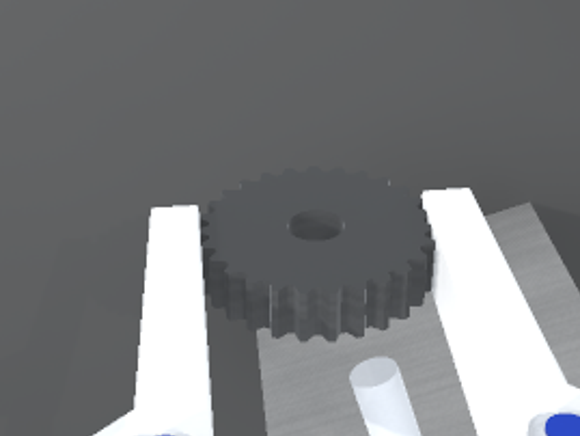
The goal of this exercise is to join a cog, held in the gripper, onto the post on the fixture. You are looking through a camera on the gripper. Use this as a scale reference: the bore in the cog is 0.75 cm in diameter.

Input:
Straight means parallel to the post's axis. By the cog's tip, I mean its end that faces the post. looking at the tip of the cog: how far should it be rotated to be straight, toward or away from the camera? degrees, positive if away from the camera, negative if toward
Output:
-7°
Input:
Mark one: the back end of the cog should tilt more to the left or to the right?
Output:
left
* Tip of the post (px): (373, 372)
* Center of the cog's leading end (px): (315, 271)
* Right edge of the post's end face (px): (397, 364)
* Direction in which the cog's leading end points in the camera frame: [0.07, 0.79, 0.60]
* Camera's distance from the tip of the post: 18.0 cm
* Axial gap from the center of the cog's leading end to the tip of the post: 18.4 mm
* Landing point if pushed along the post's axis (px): (353, 378)
